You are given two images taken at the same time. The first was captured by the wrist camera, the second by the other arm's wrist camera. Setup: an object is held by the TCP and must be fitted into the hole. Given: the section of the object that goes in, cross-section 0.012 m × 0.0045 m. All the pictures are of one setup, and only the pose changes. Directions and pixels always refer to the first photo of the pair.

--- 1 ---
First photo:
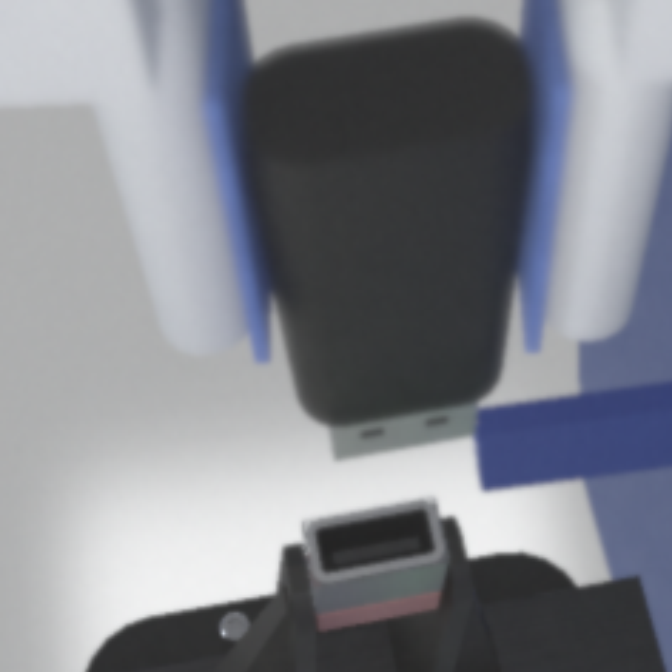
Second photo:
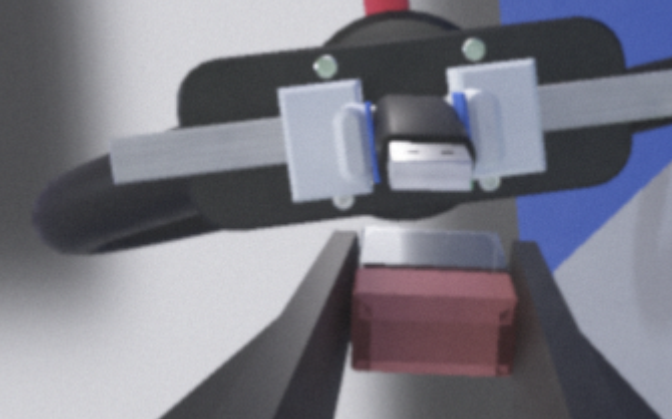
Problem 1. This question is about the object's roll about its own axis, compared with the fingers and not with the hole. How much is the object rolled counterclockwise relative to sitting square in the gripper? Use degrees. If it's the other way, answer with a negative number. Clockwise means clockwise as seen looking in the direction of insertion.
9
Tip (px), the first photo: (400, 424)
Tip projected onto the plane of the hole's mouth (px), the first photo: (389, 547)
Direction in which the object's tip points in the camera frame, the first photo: [0.02, 0.43, 0.90]

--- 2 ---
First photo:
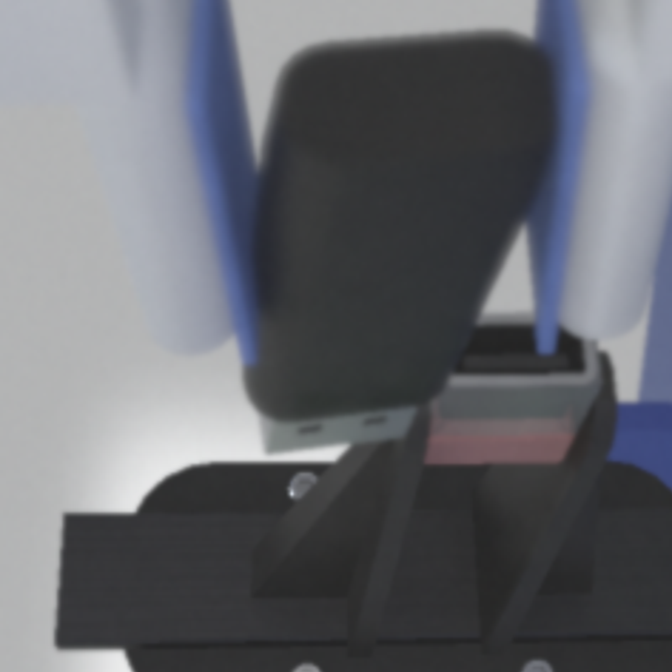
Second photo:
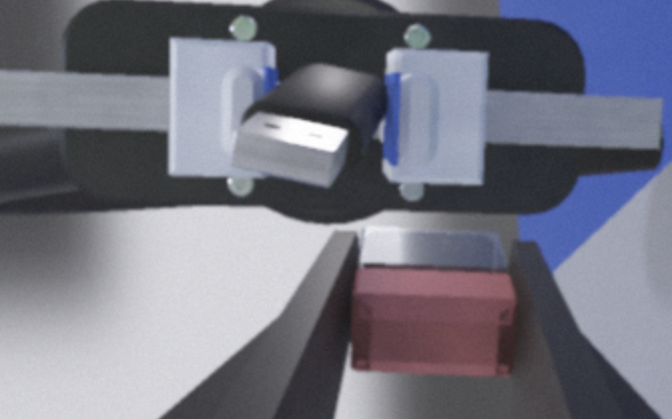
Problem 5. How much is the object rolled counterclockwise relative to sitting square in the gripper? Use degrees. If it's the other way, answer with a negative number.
9
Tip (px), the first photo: (331, 421)
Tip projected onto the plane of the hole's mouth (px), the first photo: (330, 450)
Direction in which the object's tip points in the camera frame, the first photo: [-0.13, 0.42, 0.90]

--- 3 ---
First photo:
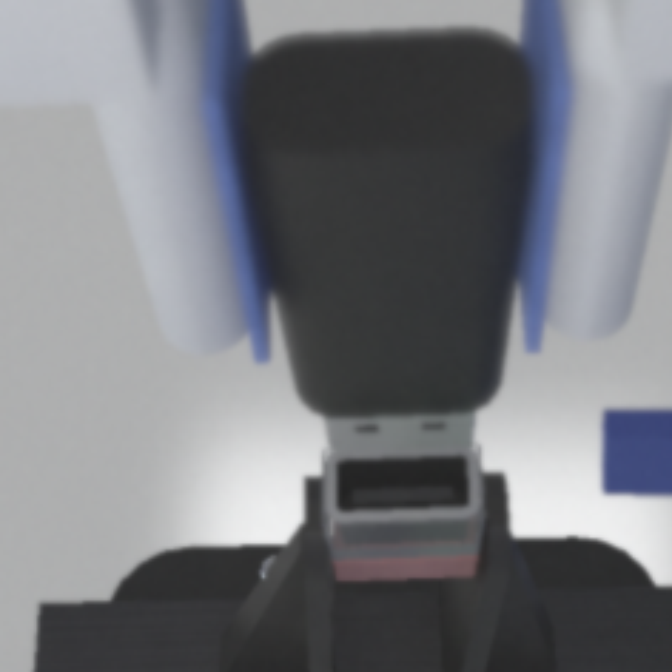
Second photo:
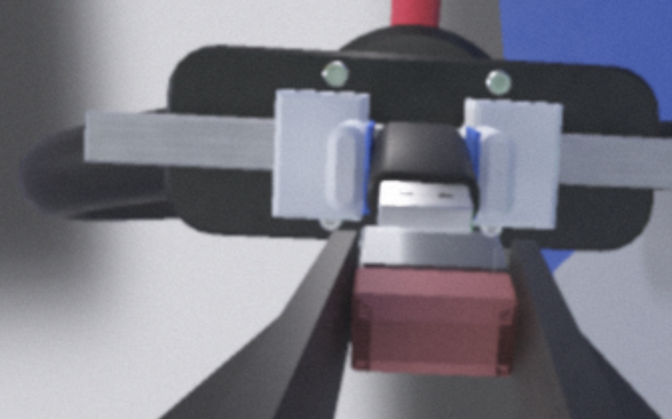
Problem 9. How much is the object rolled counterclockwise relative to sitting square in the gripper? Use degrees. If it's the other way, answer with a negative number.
0
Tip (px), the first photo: (400, 424)
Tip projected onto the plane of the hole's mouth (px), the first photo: (402, 483)
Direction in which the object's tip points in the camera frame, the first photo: [0.02, 0.43, 0.90]

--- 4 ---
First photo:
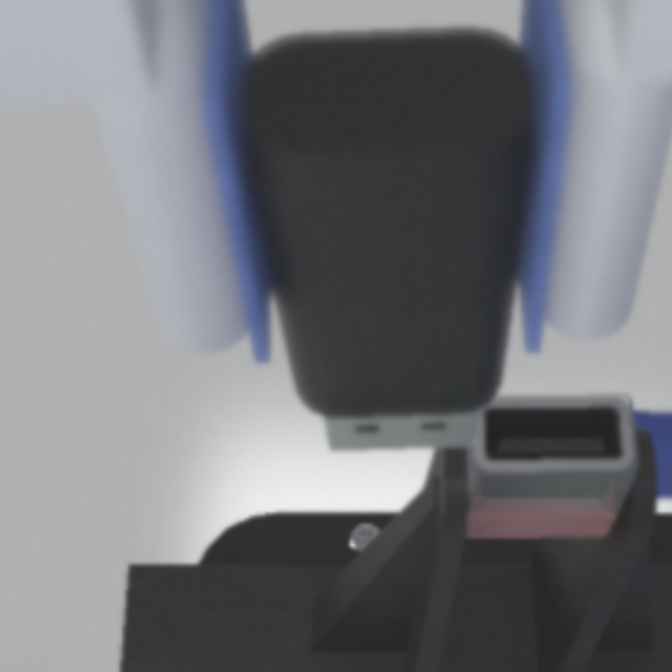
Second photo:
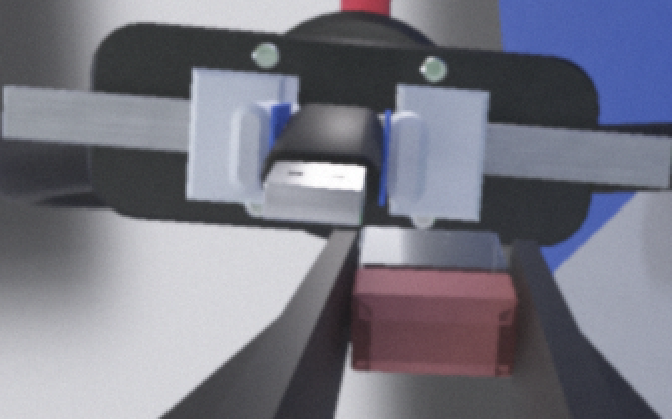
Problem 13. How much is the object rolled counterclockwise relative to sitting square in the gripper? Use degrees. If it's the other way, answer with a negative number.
0
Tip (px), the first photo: (400, 424)
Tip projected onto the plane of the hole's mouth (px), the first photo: (401, 467)
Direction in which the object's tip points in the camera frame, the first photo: [0.02, 0.43, 0.90]
